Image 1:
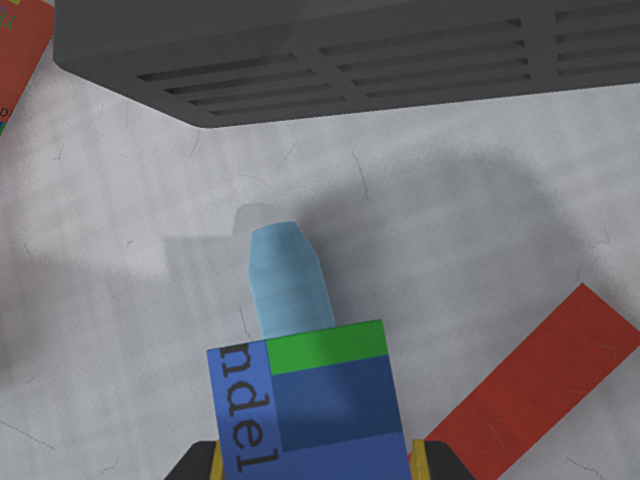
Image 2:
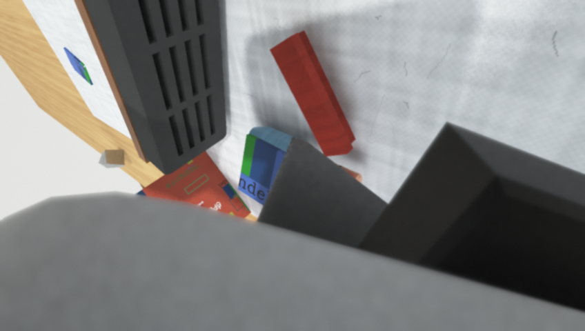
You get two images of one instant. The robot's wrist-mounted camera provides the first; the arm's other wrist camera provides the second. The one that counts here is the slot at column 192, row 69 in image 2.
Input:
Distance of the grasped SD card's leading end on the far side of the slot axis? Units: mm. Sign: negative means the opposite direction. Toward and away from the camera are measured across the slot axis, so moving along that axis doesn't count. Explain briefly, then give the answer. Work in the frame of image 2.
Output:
Image 2: leading end at (243, 162), slot at (192, 69)
Image 1: leading end at (294, 334), slot at (436, 73)
Let g be the gap along the axis, d the offset away from image 2's camera, and s the offset downward in image 2
s ≈ 17.1 mm
In image 2 it looks 32.7 mm out along the axis: 0.73 g + 0.68 d - 0.06 s = 32.7
In image 1 it looks -19.3 mm across the axis (right is positive): -0.71 d - 0.71 s = -19.3
Solving: g = 36.8 mm, d = 10.1 mm
=> 10.1
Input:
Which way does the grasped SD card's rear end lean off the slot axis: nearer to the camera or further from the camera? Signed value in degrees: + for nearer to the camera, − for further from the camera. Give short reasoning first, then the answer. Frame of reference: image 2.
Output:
If it were straight, the grasped SD card would be seen about 63° from end-on
It's seen about 55° from end-on
Its rear end leans 63 - 55 = 8° nearer to the camera, so its leading end points further from the camera
=> 8
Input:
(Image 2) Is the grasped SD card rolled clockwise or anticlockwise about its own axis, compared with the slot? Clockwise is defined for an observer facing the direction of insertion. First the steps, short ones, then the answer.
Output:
Across its leading end, its midline runs from (239, 188) to (248, 133)
Matched to the slot, that would run from (247, 183) to (239, 138)
So it's rolled about 22° clockwise
=> Clockwise
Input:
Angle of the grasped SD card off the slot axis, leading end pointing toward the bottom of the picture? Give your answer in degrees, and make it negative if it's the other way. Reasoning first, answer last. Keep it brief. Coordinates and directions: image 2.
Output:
Leading end at (243, 162)
10 mm back along its center line: (262, 173)
If it were straight, that would be at (262, 177)
The difference has a component of 3.2 px toward the top of the picture
At about 2.69 px/mm, that's 3.2 / 2.69 = 1.2 mm
Its rear end leans asin(1.2 / 10) = 7° that way, so its leading end points toward the bottom of the picture
=> 7
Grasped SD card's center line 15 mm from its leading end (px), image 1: (313, 446)
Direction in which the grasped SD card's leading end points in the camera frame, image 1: [-0.17, -0.98, 0.12]
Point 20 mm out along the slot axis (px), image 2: (227, 94)
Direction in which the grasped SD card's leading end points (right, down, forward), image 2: [-0.79, -0.42, 0.45]
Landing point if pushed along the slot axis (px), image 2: (181, 114)
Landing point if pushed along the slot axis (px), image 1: (296, 69)
